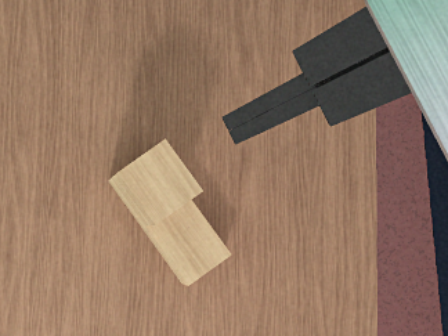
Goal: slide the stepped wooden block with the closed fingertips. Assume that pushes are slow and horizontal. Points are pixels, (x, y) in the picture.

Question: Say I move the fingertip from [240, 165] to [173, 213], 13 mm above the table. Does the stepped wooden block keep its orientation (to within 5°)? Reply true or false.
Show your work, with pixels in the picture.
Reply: In the picture, it goes mostly left.
The center of mass is at [162, 202].
The push's line passes below the center of mass.
Pushing left, below the center of mass, turns it clockwise.
Answer: false
